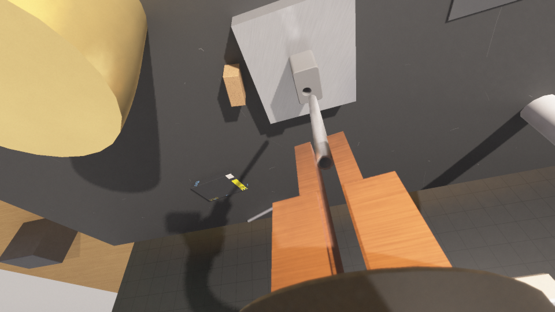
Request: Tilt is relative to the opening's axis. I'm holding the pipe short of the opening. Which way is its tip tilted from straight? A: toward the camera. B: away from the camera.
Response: B

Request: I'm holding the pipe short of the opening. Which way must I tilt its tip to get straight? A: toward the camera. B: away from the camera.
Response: A

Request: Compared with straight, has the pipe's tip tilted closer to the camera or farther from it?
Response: Farther from the camera.

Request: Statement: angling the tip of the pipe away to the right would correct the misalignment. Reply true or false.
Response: false

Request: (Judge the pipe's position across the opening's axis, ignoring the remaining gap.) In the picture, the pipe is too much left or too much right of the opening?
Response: Too much right

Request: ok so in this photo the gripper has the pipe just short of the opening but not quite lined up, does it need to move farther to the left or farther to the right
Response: farther to the left
